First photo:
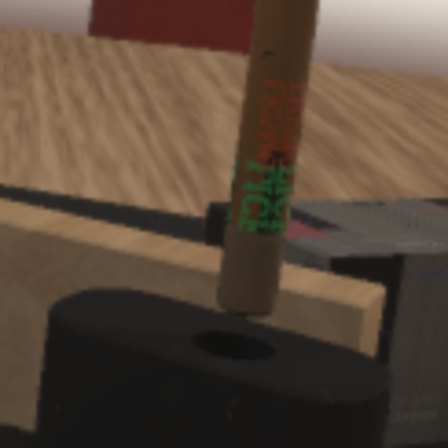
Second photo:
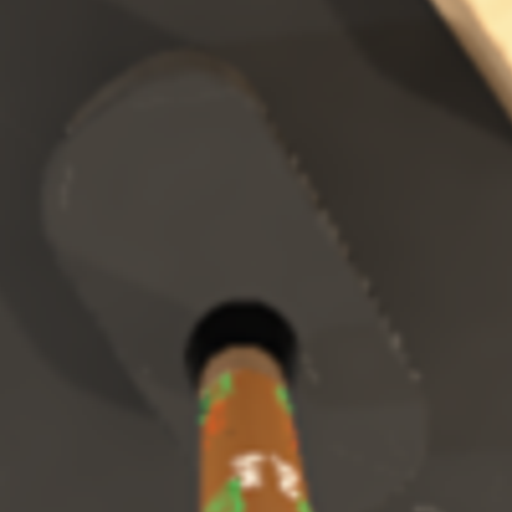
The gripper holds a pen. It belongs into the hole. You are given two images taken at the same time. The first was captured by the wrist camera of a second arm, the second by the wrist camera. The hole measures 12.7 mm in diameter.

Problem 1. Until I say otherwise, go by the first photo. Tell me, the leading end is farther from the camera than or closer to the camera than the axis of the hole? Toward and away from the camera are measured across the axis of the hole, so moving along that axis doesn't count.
closer

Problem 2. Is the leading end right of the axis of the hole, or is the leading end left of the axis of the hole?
right
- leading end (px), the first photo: (244, 310)
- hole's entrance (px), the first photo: (233, 345)
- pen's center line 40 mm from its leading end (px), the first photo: (282, 41)
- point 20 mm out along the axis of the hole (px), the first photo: (251, 214)
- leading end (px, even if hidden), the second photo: (241, 387)
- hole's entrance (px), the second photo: (242, 358)
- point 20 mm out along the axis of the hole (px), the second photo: (247, 396)
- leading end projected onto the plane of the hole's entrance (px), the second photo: (240, 376)
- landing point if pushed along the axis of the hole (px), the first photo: (239, 350)

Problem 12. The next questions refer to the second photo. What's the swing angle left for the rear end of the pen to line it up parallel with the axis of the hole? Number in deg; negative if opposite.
0
